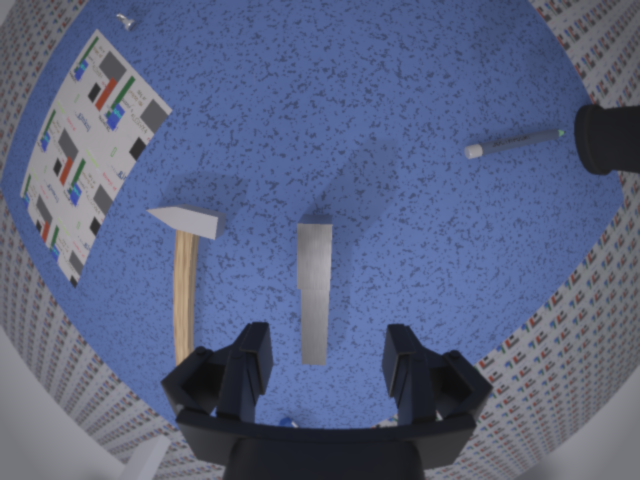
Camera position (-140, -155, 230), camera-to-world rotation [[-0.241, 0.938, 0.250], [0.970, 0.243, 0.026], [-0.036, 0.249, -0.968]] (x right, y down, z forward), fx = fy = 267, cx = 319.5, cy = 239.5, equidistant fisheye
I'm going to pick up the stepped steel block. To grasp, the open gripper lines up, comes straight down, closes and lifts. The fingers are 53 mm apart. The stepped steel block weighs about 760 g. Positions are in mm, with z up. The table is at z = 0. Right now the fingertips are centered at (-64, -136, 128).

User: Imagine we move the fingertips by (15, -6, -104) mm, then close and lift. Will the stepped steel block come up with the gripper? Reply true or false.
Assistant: true
